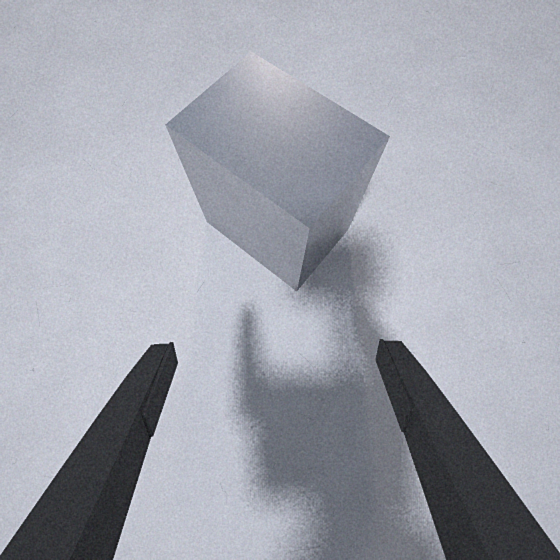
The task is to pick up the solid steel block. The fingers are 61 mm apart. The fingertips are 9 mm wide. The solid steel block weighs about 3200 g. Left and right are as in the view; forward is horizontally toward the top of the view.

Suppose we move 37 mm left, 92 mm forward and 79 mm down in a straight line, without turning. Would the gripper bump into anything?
Yes
